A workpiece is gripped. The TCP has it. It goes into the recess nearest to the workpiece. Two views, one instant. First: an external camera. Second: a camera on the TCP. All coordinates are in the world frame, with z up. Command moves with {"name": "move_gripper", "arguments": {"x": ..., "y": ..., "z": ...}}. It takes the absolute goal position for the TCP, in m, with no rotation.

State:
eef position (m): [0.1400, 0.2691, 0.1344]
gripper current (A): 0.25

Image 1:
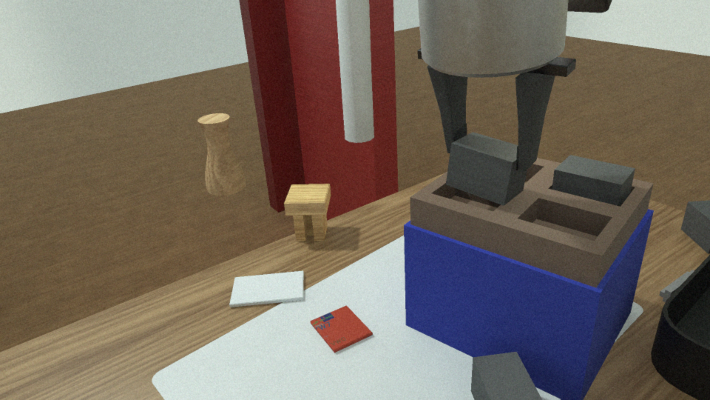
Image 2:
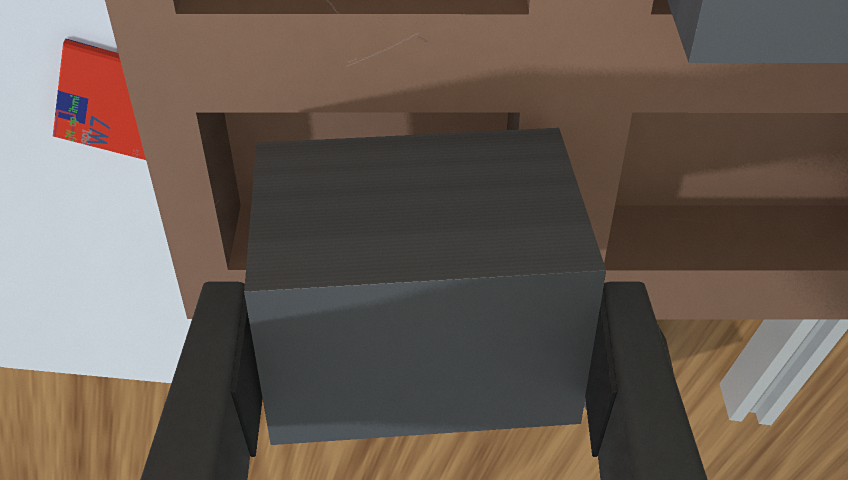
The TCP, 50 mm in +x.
{"name": "move_gripper", "arguments": {"x": 0.1900, "y": 0.2691, "z": 0.1344}}
